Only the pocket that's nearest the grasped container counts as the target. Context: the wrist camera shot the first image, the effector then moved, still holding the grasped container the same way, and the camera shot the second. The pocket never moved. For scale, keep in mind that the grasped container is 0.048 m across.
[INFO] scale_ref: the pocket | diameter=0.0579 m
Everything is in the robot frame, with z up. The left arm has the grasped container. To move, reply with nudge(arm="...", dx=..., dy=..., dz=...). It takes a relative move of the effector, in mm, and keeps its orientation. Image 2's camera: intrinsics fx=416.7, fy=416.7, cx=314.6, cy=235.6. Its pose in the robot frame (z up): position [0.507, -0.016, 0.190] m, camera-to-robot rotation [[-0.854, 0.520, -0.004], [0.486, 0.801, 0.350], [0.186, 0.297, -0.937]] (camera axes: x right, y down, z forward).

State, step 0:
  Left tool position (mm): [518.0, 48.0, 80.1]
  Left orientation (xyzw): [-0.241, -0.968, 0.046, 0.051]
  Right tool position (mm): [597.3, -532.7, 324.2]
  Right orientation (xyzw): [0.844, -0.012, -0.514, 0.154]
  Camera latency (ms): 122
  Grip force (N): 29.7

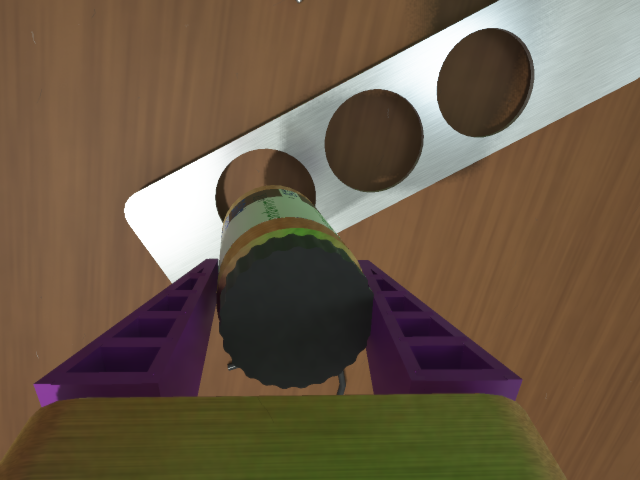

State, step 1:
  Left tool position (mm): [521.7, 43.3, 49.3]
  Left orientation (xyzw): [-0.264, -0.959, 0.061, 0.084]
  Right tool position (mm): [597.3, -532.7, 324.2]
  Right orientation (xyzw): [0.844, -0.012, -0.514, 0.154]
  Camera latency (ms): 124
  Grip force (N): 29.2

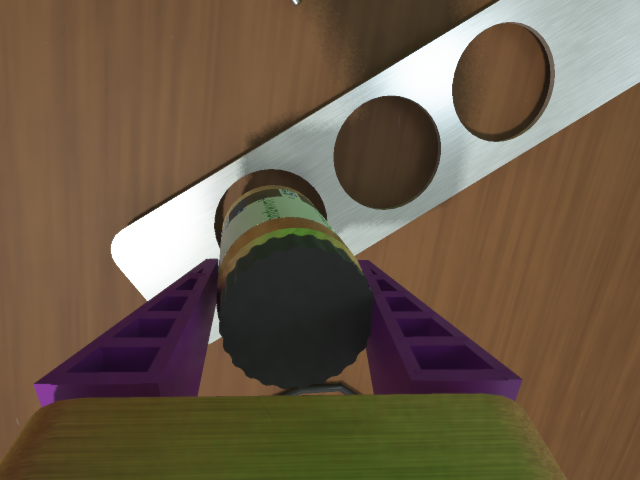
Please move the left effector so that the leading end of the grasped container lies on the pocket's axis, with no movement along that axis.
nudge(arm="left", dx=-0.9, dy=0.2, dz=0.0)

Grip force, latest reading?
29.2 N
